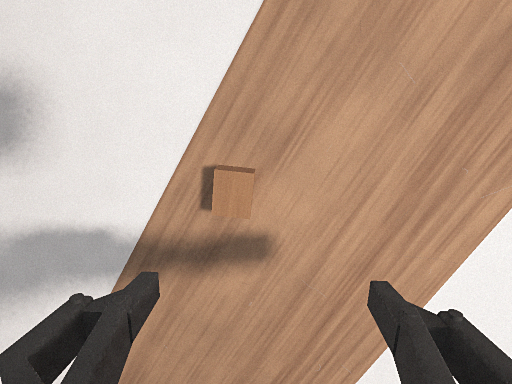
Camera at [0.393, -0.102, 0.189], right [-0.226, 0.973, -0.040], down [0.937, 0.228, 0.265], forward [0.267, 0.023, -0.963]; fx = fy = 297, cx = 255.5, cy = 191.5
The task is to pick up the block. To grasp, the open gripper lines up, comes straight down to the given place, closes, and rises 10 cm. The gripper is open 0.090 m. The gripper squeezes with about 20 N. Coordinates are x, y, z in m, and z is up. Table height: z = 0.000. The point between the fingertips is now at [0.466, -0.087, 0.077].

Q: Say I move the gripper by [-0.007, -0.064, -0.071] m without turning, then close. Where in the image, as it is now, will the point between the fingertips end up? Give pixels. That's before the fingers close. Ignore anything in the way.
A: [170, 194]

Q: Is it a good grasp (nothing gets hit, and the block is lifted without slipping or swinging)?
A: No

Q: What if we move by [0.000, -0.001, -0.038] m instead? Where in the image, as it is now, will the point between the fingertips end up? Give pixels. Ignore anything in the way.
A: [261, 249]

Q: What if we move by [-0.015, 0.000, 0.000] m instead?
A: [270, 259]
